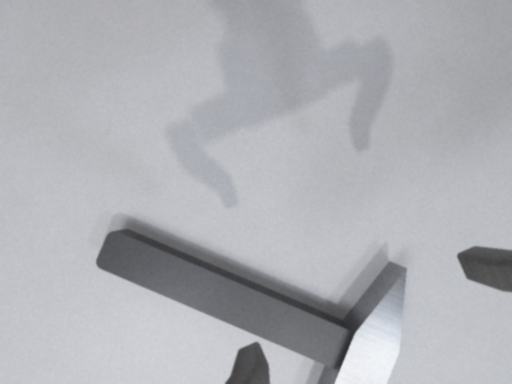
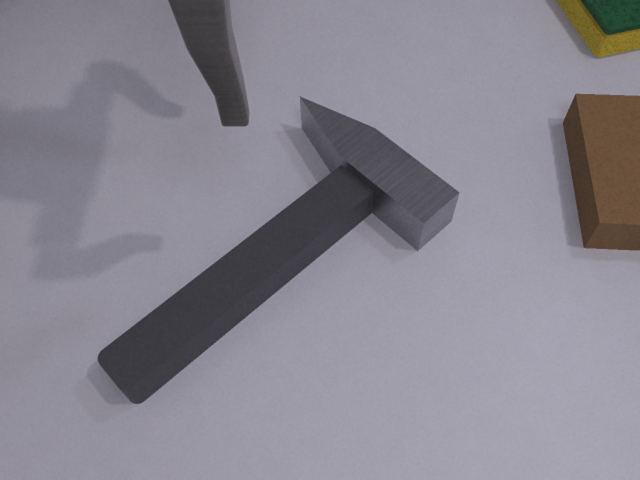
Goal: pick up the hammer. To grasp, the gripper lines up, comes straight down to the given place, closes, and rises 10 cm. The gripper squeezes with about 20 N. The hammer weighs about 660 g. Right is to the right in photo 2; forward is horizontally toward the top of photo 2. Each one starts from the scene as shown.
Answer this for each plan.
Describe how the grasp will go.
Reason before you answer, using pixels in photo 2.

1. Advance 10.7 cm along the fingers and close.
Open fingertips: (261, 240) and (268, 129)
Their height above the table: 0.9 cm
Way in: a finger hits the hammer at (250, 243).
Answer: A finger hits the hammer on the way in.

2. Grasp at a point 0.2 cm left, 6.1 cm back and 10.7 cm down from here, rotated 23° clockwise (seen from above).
Open fingertips: (220, 336) and (287, 214)
Their height above the table: 0.9 cm
Way in: a finger hits the hammer at (205, 325).
Answer: A finger hits the hammer on the way in.
